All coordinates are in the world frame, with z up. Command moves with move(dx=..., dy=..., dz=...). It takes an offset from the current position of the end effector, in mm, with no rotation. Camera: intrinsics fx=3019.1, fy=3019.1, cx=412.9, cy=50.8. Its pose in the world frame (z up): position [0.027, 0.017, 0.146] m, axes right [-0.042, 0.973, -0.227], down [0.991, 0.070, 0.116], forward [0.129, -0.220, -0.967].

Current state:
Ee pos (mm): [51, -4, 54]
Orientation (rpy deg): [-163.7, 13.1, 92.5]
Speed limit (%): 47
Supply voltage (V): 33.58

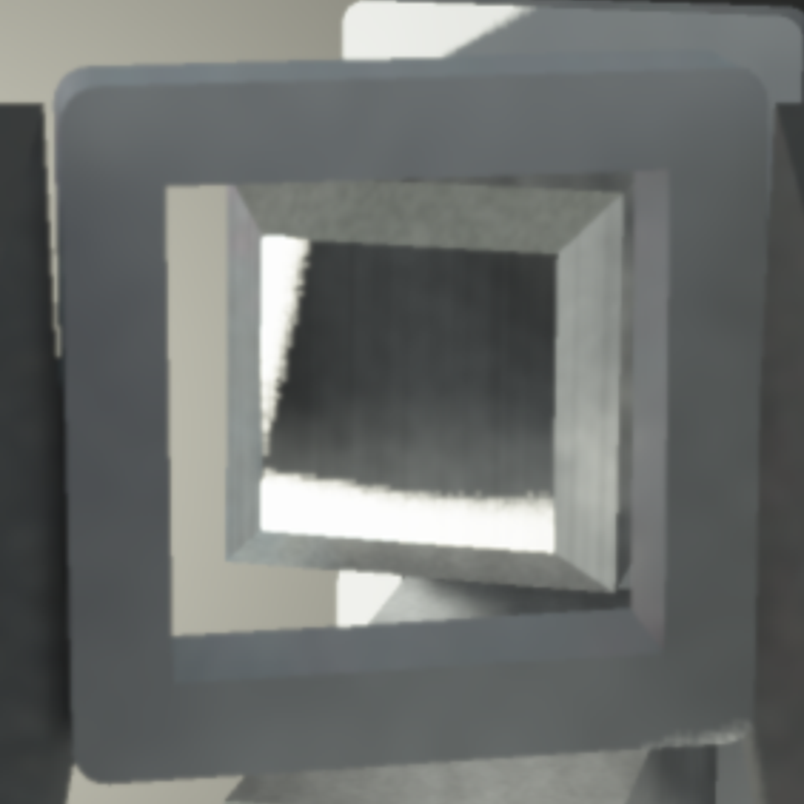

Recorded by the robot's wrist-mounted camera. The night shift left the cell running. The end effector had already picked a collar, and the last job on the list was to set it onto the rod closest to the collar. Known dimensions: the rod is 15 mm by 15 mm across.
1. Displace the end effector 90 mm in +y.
move(dx=0, dy=90, dz=0)

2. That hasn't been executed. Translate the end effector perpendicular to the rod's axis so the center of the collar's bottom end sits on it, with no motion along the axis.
move(dx=3, dy=-3, dz=0)
